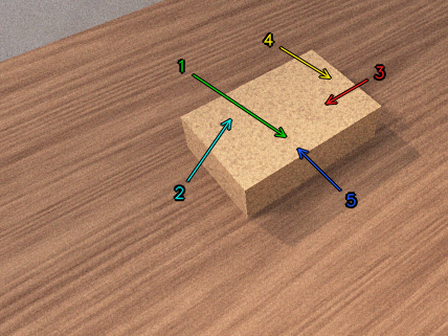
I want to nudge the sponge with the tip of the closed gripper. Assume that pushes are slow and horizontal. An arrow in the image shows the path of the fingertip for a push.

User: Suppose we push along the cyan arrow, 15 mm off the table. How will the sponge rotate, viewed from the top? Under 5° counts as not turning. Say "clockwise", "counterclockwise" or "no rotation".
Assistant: clockwise
